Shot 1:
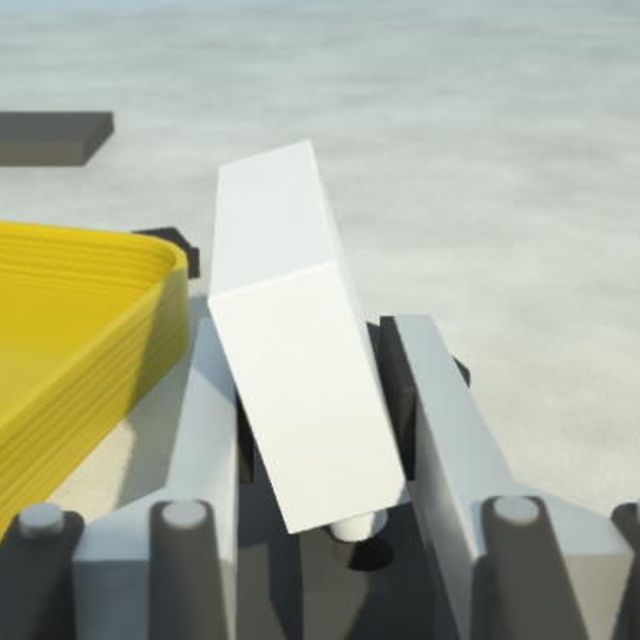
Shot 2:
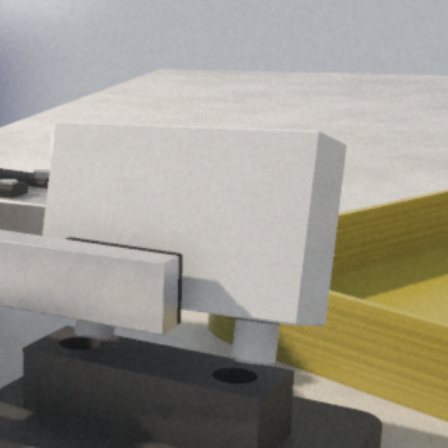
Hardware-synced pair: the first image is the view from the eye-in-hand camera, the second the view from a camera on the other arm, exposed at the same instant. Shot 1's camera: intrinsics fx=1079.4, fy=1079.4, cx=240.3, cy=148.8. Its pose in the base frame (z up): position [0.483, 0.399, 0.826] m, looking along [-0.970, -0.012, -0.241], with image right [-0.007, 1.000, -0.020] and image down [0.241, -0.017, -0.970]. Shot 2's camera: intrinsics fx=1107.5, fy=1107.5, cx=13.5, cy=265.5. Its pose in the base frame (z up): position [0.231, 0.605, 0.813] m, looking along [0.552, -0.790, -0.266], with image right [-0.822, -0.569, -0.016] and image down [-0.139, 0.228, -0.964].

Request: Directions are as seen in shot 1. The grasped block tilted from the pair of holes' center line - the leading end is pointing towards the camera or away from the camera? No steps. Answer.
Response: Away

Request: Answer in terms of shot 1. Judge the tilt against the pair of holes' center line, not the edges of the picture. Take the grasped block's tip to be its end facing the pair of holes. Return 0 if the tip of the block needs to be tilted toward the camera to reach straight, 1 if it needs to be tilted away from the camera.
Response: 0

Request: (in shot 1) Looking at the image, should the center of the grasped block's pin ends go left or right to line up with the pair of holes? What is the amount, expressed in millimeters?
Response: Right, 0.5 mm

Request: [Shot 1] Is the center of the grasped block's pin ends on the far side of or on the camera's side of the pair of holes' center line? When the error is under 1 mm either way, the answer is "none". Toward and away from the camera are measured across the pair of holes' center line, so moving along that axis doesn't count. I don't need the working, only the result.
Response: Far side

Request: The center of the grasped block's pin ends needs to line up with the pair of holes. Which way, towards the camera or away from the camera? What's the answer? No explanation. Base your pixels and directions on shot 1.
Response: Towards
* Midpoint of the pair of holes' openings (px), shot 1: (351, 483)
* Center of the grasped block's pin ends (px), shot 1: (348, 456)
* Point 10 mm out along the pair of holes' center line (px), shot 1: (351, 426)
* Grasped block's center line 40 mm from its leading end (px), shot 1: (274, 232)
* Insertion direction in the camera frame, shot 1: [0.02, 0.97, 0.24]
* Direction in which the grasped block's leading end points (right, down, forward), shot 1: [0.30, 0.92, 0.26]
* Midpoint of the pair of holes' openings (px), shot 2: (153, 358)
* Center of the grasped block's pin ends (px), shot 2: (169, 349)
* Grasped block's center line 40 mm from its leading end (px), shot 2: (193, 153)
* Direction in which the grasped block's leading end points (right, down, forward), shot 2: [-0.12, 0.99, 0.01]
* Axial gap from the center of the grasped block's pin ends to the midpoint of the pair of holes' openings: 2.7 mm
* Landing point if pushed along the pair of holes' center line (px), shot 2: (169, 361)
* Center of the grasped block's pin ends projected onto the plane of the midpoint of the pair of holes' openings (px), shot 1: (348, 471)

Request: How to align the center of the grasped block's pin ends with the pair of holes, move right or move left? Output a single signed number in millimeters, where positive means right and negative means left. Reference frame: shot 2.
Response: -3.2

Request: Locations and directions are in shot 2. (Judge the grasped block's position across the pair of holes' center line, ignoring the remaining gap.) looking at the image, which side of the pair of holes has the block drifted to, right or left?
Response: right

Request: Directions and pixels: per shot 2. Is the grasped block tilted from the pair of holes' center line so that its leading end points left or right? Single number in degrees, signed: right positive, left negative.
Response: -5.5

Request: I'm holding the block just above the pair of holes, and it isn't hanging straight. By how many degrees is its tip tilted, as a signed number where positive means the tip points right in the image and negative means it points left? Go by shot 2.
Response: -5.5°
